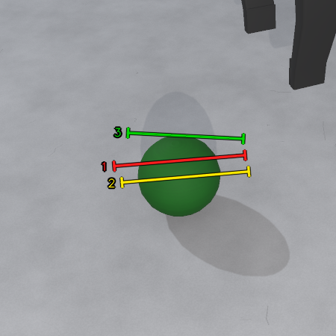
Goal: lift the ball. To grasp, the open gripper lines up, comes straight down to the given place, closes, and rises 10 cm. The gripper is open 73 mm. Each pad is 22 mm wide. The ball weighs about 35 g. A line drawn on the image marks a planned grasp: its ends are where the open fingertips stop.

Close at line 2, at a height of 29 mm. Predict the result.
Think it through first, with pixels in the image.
Open fingertips: [121, 182] and [248, 171]
Way in: clear.
The fingers overlap it by 19 mm from their tips.
Width at the pads: 46 mm
Once gripped, the pads press on it about 10° from head-on.
Weight: about 35 g
Center of mass: [179, 175], 8 mm horizontally from the middle of where it's gripped
The pads can hold that.
Answer: It's held firmly, and lifts cleanly.
